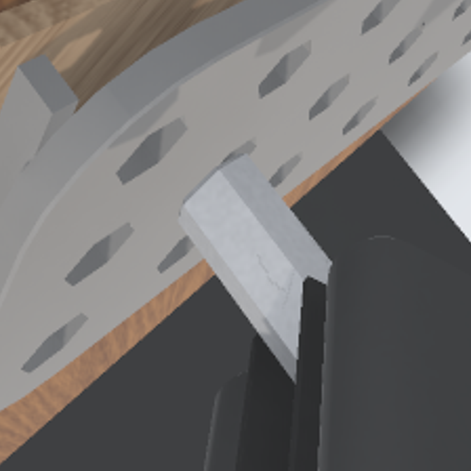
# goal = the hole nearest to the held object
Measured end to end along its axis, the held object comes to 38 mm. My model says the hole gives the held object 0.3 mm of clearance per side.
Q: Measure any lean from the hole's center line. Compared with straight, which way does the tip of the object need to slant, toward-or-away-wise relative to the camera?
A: Away from the camera
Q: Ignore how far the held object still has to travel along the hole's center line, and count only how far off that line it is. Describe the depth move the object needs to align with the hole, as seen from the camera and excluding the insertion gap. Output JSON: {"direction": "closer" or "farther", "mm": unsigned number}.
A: {"direction": "farther", "mm": 2.8}
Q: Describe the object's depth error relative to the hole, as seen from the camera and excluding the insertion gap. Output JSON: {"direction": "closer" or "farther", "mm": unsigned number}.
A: {"direction": "closer", "mm": 2.8}
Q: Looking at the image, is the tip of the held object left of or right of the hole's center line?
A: Right
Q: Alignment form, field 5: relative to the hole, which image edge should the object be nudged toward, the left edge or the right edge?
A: Left edge
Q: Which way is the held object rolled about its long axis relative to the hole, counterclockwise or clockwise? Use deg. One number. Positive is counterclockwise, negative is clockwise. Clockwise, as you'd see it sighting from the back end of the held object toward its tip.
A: -13
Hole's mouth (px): [153, 149]
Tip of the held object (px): [209, 182]
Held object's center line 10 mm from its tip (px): [270, 263]
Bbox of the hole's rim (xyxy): [116, 116, 187, 183]
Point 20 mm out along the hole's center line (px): [272, 303]
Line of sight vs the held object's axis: 79°
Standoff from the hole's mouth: 7.5 mm
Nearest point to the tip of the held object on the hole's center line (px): [195, 204]
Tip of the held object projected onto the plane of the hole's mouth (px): [165, 128]
